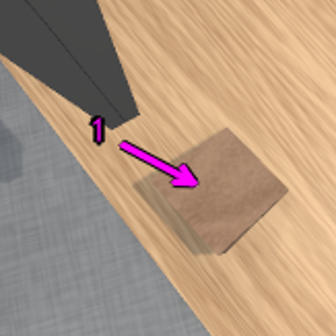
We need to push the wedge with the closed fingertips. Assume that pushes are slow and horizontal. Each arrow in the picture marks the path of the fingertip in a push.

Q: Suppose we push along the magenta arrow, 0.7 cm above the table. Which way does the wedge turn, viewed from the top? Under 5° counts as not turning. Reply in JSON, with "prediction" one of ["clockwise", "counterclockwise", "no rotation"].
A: {"prediction": "no rotation"}

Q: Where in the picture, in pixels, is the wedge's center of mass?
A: [215, 195]

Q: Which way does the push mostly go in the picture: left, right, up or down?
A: right

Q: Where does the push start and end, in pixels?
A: From [123, 145] to [193, 182]
